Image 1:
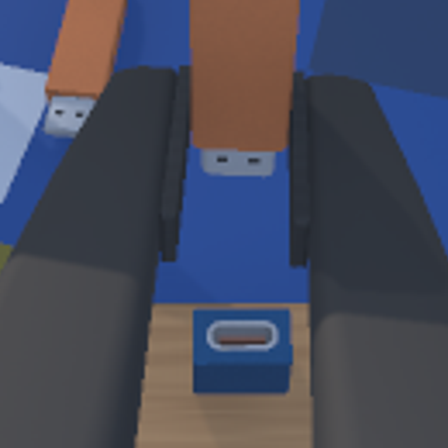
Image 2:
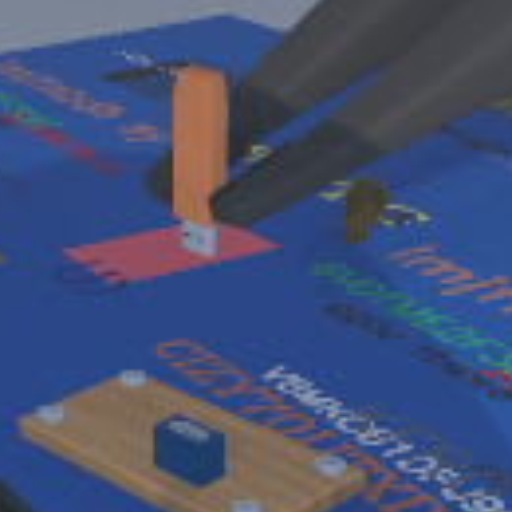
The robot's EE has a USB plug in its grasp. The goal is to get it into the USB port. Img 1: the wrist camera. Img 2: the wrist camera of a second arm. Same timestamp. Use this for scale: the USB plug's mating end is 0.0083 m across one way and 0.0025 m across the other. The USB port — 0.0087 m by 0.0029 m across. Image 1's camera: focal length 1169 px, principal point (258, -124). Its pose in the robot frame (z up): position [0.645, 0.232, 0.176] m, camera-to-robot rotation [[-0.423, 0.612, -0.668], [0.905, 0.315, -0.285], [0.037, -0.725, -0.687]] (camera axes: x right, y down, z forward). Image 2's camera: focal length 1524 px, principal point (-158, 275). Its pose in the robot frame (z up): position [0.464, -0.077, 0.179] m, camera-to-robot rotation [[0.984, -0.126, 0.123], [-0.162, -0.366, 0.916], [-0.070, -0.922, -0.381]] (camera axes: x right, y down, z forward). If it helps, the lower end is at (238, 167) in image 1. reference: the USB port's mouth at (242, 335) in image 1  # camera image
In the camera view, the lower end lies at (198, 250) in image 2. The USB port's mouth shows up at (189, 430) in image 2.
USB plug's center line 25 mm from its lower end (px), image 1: (244, 27)
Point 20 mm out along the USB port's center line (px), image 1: (246, 265)
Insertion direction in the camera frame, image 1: [-0.04, 0.73, 0.69]
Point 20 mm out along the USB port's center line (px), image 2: (191, 347)
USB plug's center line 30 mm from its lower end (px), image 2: (200, 111)
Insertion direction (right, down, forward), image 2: [0.07, 0.92, 0.38]
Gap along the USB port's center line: 42.8 mm
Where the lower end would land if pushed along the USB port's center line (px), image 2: (195, 433)
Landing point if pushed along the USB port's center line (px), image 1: (230, 335)

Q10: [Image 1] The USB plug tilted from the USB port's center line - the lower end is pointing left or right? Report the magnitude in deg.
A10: Right, 0.1°

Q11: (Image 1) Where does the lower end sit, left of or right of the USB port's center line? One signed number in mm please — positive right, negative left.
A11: -1.7

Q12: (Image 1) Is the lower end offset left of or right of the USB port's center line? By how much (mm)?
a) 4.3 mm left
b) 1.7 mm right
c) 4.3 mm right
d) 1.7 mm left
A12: d
